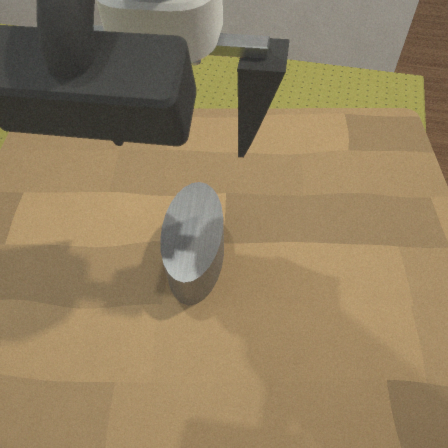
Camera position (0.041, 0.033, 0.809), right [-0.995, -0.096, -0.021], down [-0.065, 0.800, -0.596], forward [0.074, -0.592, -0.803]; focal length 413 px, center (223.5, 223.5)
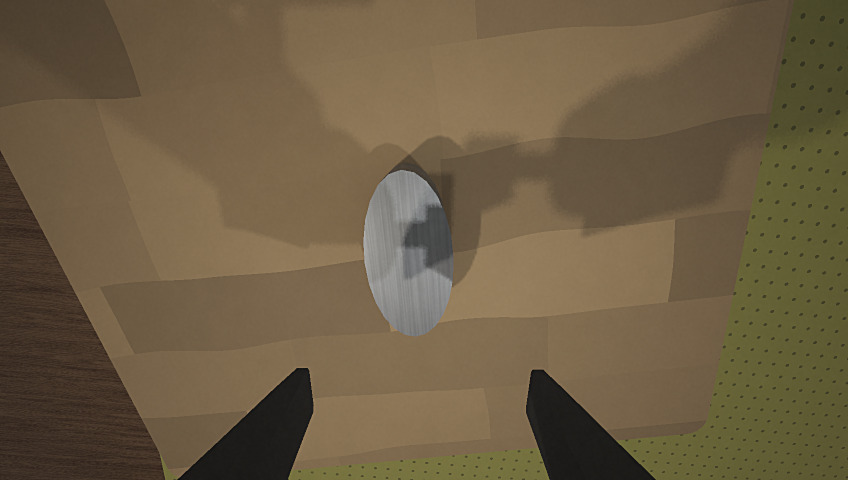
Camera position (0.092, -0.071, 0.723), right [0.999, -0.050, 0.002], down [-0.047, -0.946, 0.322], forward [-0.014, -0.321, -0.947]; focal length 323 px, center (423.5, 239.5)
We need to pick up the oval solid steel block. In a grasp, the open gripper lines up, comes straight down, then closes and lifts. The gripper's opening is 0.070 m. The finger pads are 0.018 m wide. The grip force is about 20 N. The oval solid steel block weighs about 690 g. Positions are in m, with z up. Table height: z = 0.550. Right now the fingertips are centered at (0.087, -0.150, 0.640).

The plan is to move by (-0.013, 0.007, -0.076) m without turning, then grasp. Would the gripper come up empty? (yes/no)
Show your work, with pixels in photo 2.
Open fingertips: (332, 272) and (461, 273)
Their height above the table: 0.013 m
Way in: clear.
The fingers overlap it by 0.019 m from their tips.
Width at the pads: 0.040 m
Once gripped, the pads press on it head-on.
Weight: about 690 g
Center of mass: (410, 248), 0.015 m horizontally from the middle of where it's gripped
The pads can hold that.
Answer: no

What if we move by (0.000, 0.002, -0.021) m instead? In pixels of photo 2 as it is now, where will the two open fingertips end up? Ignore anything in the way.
(329, 343) and (511, 344)

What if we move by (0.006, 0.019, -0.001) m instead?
(320, 334) and (549, 336)
